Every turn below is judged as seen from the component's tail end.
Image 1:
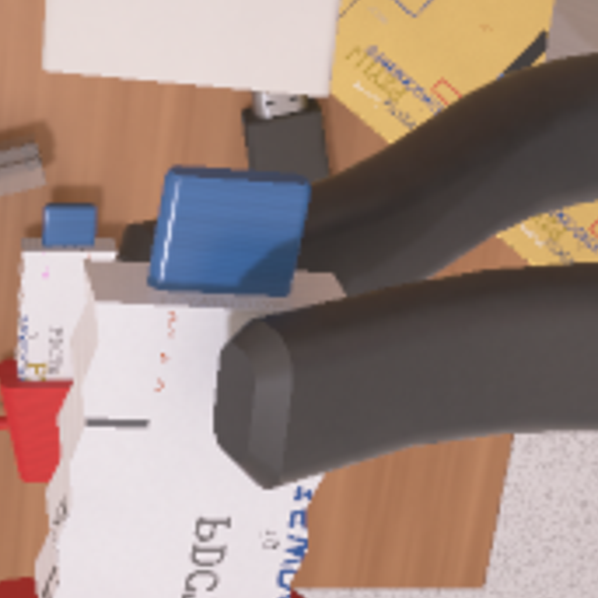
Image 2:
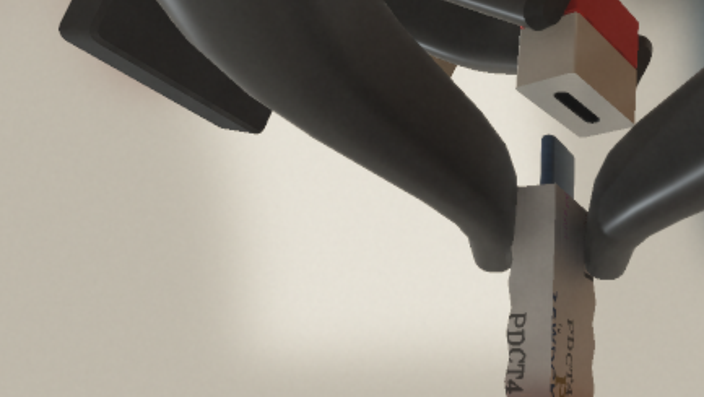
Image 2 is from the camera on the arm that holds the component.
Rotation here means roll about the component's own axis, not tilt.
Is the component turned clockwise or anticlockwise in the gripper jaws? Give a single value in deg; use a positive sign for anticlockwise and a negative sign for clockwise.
21
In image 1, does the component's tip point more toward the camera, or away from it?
Toward
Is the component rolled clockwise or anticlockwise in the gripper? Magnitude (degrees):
21° anticlockwise
